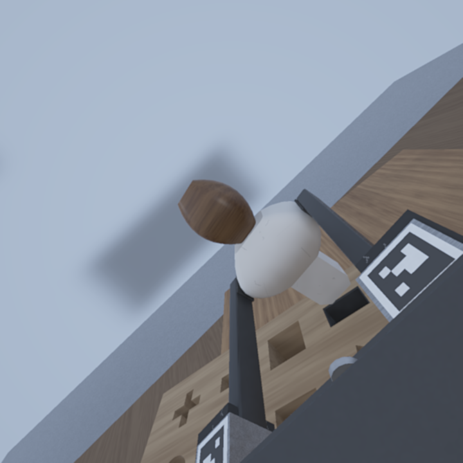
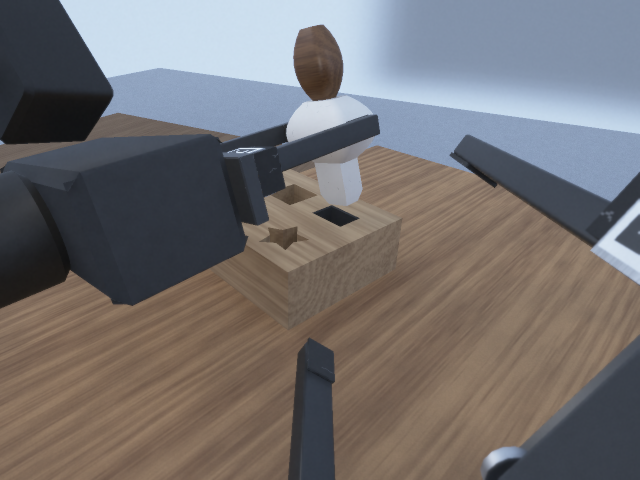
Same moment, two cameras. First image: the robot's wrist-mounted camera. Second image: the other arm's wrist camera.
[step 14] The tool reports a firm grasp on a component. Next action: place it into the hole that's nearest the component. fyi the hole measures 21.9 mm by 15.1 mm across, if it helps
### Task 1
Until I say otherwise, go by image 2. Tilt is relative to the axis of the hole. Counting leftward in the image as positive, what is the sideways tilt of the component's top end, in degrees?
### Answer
13°

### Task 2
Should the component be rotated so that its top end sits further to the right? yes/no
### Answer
yes

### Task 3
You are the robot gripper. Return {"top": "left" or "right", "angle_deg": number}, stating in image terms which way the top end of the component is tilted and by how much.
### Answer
{"top": "left", "angle_deg": 13}

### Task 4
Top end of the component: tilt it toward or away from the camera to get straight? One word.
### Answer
toward

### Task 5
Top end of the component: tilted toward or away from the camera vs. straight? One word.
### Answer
away

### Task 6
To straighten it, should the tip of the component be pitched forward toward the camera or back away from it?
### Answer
The tip should be pitched back away from the camera.

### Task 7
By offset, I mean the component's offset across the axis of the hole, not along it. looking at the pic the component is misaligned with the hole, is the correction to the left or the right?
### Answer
to the left

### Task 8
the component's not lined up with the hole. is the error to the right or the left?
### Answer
to the right

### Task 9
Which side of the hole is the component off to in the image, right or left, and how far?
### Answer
Right, 3.8 mm
